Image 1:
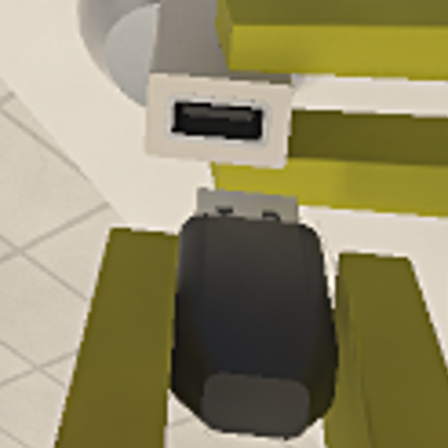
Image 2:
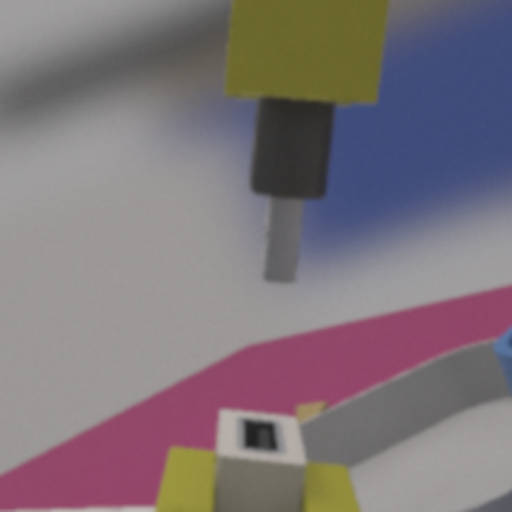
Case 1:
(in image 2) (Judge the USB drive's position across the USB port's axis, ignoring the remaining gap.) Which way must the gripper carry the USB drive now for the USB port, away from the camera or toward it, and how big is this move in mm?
Away from the camera, 3.5 mm.

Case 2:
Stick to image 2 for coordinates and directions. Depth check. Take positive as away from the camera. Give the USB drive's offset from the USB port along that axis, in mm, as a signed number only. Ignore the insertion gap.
-3.5

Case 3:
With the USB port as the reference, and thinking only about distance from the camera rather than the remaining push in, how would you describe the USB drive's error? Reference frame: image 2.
Closer to the camera than the target
